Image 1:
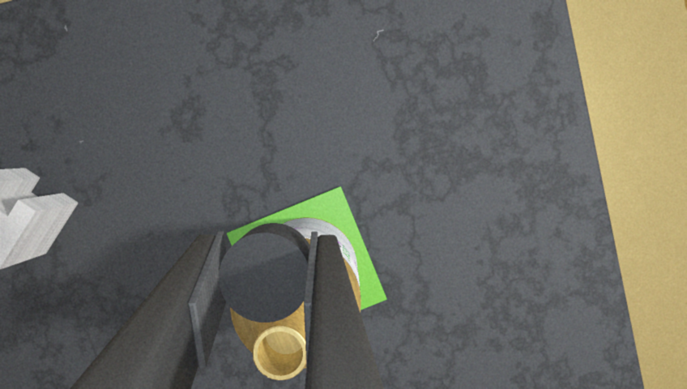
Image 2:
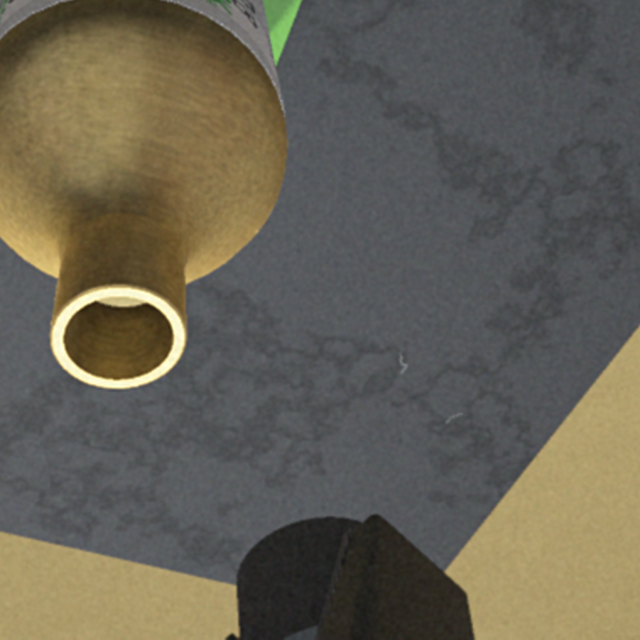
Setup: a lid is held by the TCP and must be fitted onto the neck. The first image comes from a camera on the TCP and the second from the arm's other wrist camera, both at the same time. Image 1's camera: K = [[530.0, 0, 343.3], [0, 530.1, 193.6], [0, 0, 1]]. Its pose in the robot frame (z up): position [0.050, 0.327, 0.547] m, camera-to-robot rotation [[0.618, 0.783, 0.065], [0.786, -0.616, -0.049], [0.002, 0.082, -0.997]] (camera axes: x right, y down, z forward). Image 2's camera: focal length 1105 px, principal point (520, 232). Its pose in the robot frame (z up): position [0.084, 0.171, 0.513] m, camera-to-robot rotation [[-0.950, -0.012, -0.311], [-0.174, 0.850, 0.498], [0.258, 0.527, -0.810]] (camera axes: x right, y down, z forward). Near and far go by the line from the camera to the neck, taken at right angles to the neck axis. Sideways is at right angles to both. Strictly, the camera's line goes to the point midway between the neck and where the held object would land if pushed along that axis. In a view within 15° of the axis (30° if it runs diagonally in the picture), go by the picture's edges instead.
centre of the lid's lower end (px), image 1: (273, 262)
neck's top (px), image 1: (280, 353)
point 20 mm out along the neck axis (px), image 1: (271, 380)
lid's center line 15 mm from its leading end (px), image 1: (266, 275)
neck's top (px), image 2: (119, 339)
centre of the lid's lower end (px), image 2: (316, 571)
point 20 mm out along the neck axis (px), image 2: (113, 435)
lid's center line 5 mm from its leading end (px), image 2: (320, 599)
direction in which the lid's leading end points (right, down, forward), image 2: [-0.26, -0.53, 0.81]
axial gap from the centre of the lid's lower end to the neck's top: 24 mm
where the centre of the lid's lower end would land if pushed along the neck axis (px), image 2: (299, 452)
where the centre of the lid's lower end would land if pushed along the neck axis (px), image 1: (283, 246)
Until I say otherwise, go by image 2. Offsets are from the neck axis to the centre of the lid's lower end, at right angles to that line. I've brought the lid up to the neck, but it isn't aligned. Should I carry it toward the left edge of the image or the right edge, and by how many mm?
The left edge, 25 mm
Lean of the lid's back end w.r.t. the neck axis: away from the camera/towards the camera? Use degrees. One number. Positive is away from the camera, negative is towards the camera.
0
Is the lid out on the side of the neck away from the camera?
Yes
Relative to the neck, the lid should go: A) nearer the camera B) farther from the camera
A
